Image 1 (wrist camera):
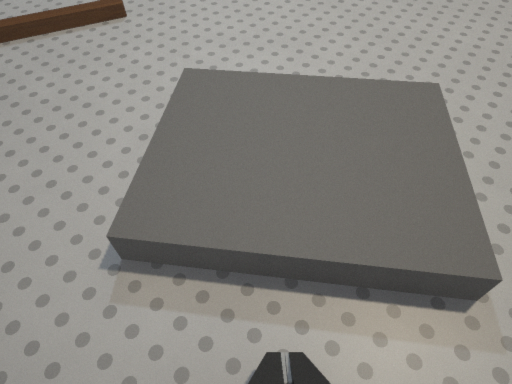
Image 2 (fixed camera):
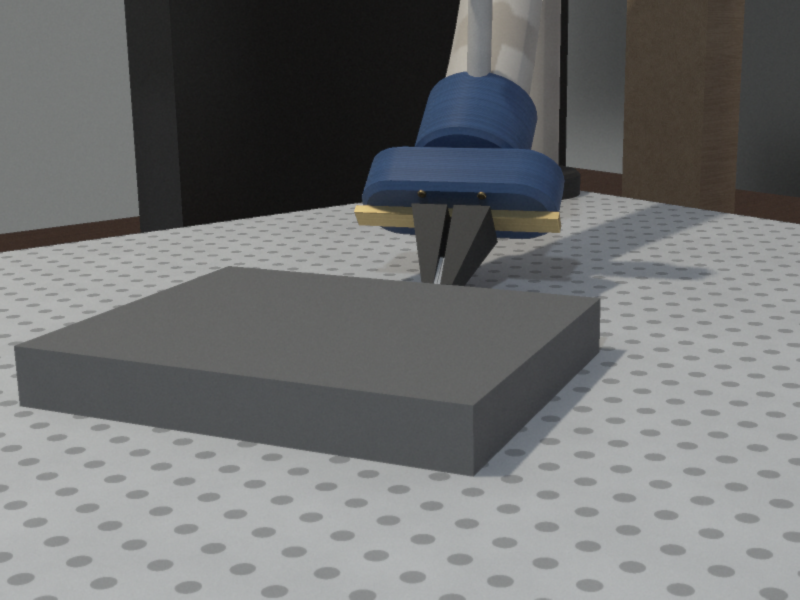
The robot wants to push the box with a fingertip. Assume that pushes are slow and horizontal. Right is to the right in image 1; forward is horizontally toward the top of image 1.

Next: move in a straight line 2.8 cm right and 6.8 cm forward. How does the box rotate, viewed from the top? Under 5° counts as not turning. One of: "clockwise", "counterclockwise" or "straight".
counterclockwise

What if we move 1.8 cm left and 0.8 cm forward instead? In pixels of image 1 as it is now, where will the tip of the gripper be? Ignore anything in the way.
[246, 345]

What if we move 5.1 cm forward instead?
[279, 263]
